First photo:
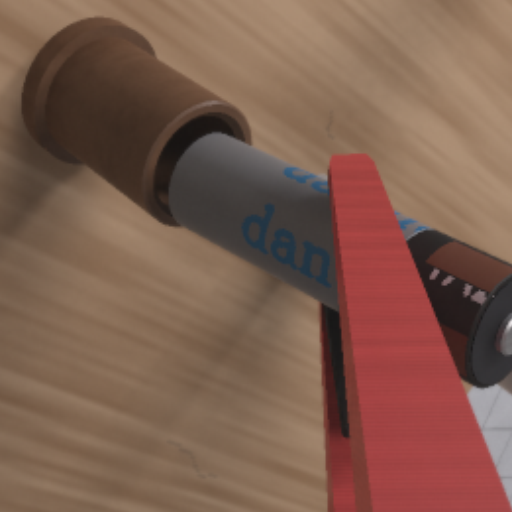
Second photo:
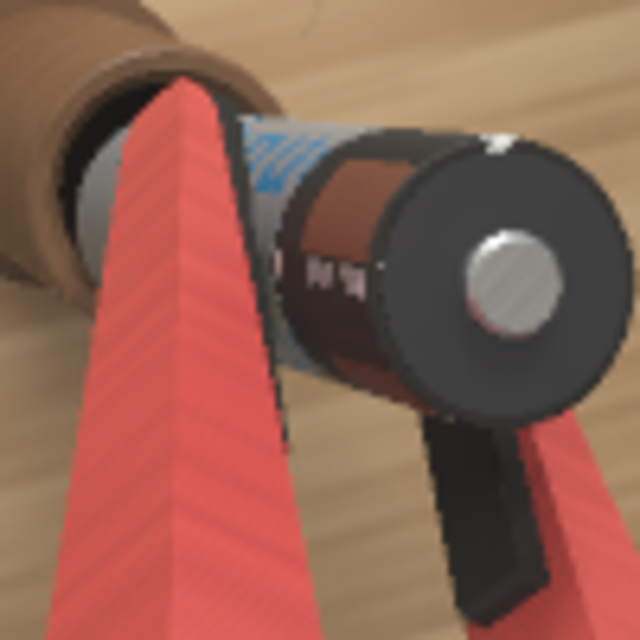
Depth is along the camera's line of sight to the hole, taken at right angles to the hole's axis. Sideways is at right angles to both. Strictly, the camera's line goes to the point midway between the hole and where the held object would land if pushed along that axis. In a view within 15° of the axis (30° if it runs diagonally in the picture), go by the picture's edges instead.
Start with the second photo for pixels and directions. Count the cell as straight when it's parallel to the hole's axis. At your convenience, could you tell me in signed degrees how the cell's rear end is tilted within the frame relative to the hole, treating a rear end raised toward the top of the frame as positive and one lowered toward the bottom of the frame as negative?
+6°

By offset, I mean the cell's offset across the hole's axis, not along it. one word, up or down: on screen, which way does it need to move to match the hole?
up

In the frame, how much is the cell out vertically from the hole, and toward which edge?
1.2 mm, toward the bottom edge

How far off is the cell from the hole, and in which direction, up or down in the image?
1.2 mm down
